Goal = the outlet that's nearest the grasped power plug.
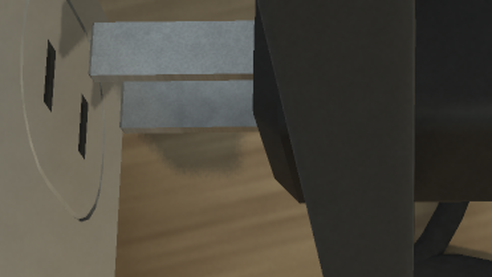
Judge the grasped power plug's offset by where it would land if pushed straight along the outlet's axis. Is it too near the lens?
Yes
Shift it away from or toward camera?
Away
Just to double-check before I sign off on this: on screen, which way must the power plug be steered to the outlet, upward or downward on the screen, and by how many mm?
Downward, 2.4 mm
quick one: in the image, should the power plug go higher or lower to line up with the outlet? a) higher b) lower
b
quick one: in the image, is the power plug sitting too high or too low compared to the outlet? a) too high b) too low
a
